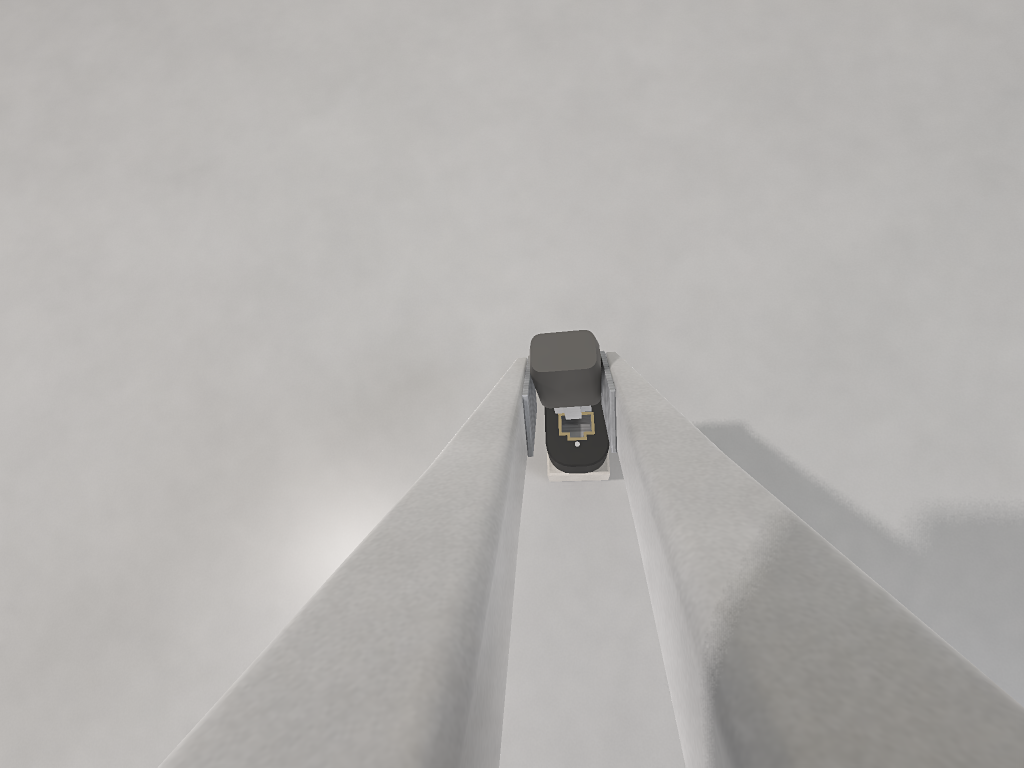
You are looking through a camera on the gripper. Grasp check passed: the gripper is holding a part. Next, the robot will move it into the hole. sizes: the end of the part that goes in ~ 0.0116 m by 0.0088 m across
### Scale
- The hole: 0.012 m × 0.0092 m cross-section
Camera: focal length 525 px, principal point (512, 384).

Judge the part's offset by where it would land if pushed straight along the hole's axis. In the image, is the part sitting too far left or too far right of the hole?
Left

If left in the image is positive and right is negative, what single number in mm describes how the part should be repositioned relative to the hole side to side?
-1 mm
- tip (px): (572, 402)
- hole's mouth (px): (576, 423)
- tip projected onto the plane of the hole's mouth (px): (573, 433)
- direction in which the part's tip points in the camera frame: [0.16, 0.32, 0.93]

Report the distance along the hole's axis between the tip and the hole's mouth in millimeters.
Unclear when looking along the axis: probably 38 to 60 mm. A look from the side would help.
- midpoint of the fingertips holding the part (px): (567, 379)
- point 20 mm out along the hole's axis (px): (576, 410)

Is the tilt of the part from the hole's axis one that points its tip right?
yes

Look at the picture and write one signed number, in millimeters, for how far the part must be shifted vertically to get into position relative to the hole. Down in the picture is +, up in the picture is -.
-4 mm

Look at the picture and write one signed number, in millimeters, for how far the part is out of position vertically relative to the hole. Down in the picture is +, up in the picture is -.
+4 mm

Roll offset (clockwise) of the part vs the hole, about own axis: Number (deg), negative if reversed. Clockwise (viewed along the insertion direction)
-1

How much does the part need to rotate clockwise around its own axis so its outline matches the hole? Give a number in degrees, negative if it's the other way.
1
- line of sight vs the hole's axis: 14°
